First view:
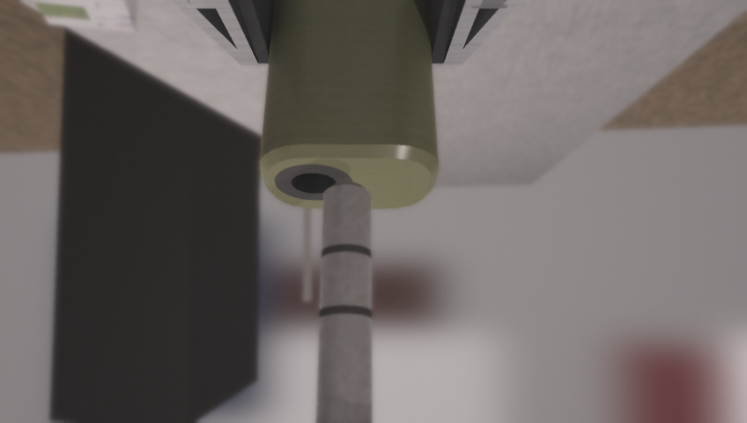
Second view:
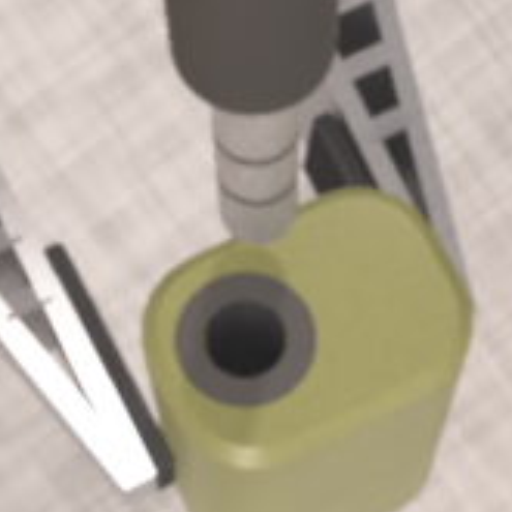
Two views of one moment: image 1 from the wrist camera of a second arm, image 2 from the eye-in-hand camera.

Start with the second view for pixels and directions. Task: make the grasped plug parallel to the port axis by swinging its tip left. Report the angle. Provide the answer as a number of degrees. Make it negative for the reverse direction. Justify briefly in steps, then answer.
Tip at [258, 212]
30 mm back along its center line: [253, 39]
If it were straight, that would be at [253, 39]
The difference has a component of 0.0 px right
At about 15.21 px/mm, that's 0.0 / 15.21 = 0.0 mm
Its tail end leans asin(0.0 / 30) = 0° that way
=> 0
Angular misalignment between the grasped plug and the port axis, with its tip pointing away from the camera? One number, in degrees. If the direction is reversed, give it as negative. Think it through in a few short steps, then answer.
If it were straight, the grasped plug would be seen about 22° from end-on
It's seen about 22° from end-on
Its tail end leans 22 - 22 = 0°
=> 0
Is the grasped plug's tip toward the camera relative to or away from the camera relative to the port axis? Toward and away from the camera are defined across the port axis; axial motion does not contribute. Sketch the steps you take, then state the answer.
The second view: tip at [258, 212], port at [245, 339]
The first view: tip at [347, 189], port at [313, 183]
Let g be the gap along the axis, d the offset away from the second view's camera, and s the offset to the right in the second view
s ≈ 1.5 mm
In the second view it looks 10.2 mm out along the axis: 0.32 g + 0.95 d - 0.01 s = 10.2
In the first view it looks 0.6 mm out along the axis: 0.89 g - 0.43 d + 0.15 s = 0.6
Solving: g = 4.8 mm, d = 9.1 mm
=> away
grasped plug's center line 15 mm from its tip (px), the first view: [345, 299]
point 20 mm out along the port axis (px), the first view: [308, 315]
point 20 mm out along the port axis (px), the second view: [240, 251]
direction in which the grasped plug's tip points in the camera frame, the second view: [-0.02, 0.30, 0.95]
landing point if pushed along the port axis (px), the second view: [259, 234]
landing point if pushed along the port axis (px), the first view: [347, 157]
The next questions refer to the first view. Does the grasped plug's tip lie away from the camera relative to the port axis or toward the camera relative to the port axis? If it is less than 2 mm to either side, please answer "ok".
toward
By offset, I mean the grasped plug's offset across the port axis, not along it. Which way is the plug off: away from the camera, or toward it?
toward
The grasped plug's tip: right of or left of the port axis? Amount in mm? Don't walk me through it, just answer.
4.7 mm right
